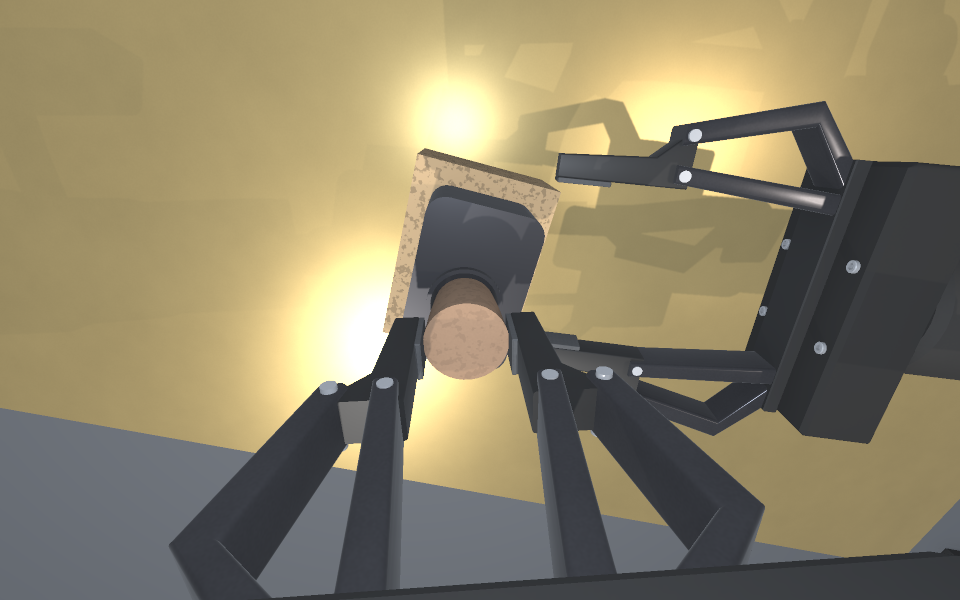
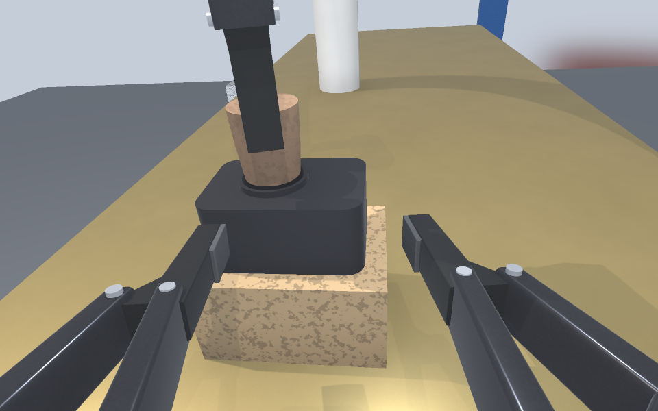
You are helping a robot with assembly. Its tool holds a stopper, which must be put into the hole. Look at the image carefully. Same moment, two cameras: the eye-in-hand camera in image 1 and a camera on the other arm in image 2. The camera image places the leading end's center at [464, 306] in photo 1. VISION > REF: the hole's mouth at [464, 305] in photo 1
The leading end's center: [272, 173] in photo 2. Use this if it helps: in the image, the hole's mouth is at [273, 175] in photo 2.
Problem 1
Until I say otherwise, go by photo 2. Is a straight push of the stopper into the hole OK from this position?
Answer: Yes. It's lined up and straight, so guide it straight in.
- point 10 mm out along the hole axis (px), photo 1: [464, 314]
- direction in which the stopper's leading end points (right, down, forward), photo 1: [-0.05, -0.39, 0.92]
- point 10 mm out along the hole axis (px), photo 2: [270, 155]
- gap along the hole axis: 1.1 mm
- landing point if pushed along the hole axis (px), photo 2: [273, 175]
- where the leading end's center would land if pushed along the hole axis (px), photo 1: [464, 305]
